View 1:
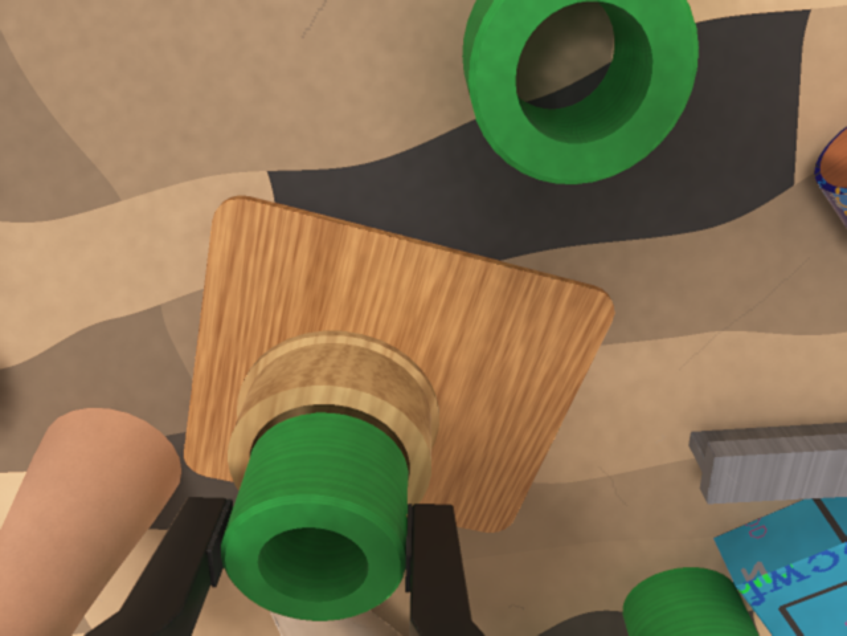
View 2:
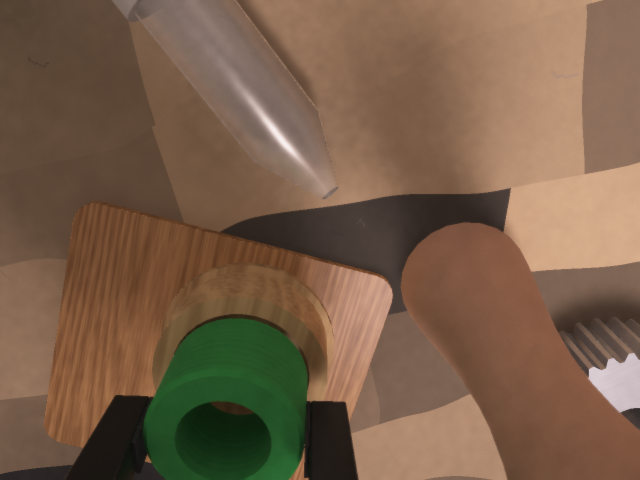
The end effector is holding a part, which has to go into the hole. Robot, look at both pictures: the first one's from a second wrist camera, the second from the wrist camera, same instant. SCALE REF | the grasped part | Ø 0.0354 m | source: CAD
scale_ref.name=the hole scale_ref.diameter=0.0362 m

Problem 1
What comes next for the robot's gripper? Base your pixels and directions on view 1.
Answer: It's lined up and straight, so slide it straight in.
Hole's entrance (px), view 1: (330, 467)
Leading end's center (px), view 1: (328, 475)
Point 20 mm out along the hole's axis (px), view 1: (317, 538)
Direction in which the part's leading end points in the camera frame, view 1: [0.00, -0.50, 0.86]
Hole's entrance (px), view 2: (240, 376)
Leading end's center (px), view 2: (239, 380)
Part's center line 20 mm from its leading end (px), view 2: (226, 430)
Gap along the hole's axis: 0.2 cm
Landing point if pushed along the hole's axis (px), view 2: (240, 375)
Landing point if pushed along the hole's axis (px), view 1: (330, 468)
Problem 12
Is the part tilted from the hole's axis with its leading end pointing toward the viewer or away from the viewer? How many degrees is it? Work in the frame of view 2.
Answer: 0°
